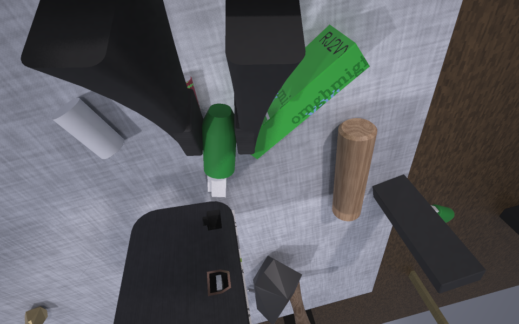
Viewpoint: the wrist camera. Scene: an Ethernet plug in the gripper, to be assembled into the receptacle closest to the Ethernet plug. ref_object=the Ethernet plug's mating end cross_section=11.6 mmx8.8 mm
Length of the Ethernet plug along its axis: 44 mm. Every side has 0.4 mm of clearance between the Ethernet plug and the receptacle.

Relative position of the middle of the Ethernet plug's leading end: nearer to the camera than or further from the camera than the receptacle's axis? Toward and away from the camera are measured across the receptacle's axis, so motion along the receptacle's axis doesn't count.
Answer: Further
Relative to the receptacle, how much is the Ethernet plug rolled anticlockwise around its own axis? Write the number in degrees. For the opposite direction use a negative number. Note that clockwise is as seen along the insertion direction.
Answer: -8.4
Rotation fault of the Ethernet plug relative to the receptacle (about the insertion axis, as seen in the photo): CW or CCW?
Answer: CW
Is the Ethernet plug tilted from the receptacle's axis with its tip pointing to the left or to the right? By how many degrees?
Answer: 6.5 degrees left
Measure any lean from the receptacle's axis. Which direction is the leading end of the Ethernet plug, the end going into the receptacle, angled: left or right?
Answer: left
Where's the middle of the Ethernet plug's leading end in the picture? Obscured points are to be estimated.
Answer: (219, 188)
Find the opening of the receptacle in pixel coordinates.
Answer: (213, 219)
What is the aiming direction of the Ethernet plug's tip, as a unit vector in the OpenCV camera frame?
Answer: [-0.10, 0.76, 0.64]
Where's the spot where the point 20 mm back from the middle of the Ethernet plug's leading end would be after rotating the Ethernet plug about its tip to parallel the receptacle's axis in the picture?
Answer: (214, 158)
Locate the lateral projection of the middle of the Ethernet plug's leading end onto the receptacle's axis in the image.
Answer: (209, 198)
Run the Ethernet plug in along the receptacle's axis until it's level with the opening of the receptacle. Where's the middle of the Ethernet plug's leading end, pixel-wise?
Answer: (222, 209)
